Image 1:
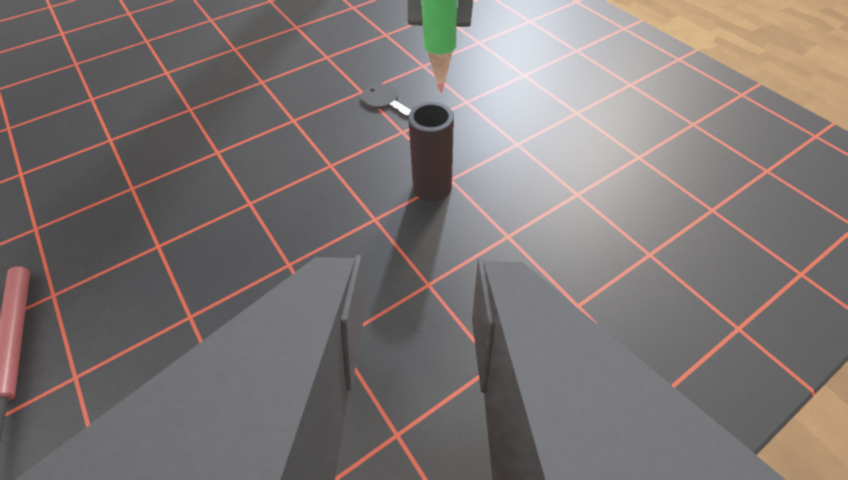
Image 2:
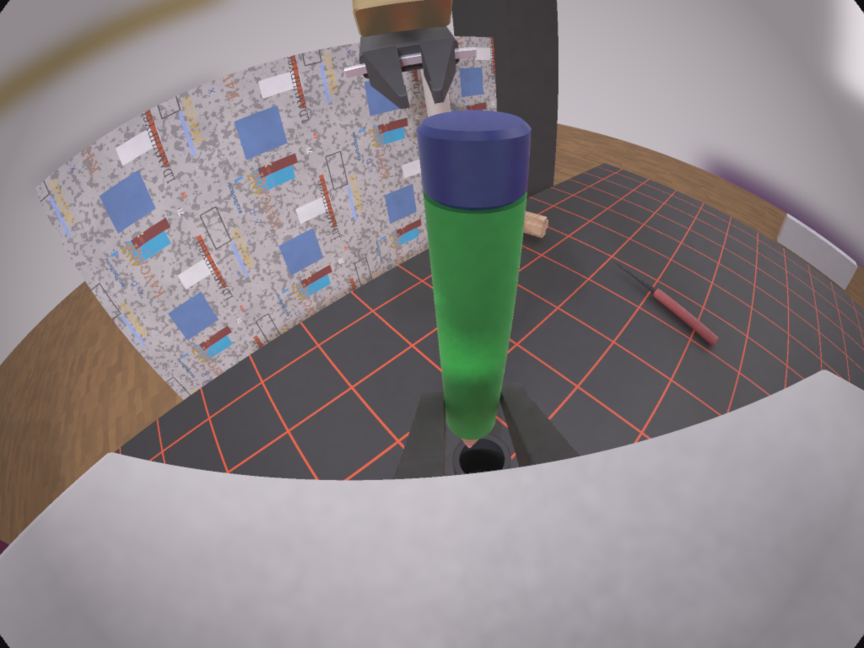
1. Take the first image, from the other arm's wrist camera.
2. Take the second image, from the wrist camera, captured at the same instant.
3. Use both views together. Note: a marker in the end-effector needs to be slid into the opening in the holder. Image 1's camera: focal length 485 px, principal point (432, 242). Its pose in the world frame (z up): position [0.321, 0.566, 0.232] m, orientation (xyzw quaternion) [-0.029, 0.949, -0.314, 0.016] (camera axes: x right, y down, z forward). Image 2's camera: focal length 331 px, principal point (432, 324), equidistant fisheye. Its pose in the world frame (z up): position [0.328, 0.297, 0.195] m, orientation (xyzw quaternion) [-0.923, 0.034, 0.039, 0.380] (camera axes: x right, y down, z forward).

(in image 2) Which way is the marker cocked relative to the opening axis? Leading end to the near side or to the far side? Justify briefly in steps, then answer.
If it were straight, the marker would be seen about 23° from end-on
It's seen about 21° from end-on
Its rear end leans 23 - 21 = 2° to the near side, so its leading end points to the far side
Final answer: far side
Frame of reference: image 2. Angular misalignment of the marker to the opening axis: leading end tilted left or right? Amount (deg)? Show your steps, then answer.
Leading end at (469, 445)
50 mm back along its center line: (472, 377)
If it were straight, that would be at (468, 371)
The difference has a component of 4.2 px right
At about 3.76 px/mm, that's 4.2 / 3.76 = 1.1 mm
Its rear end leans asin(1.1 / 50) = 1° that way, so its leading end points left
Final answer: 1 degree left
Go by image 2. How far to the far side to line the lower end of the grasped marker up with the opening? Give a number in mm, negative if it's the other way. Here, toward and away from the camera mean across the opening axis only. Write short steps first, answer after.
Image 2: leading end at (469, 445), opening at (482, 459)
Image 1: leading end at (440, 92), opening at (431, 115)
Let g be the gap along the axis, d the offset away from image 2's camera, and s the offset to the right in image 2
s ≈ -5.4 mm
In image 2 it looks 4.9 mm out along the axis: 0.36 g + 0.93 d + 0.05 s = 4.9
In image 1 it looks 12.0 mm out along the axis: 0.78 g - 0.61 d + 0.13 s = 12.0
Solving: g = 15.8 mm, d = -0.6 mm
Final answer: 0.6
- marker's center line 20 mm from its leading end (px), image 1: (440, 57)
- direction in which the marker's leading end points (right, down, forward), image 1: [0.03, 0.63, 0.78]
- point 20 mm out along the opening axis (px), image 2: (483, 440)
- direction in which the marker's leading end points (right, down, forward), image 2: [0.08, 0.67, 0.74]
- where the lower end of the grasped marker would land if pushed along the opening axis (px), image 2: (469, 460)
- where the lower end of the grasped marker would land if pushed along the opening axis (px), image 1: (440, 116)
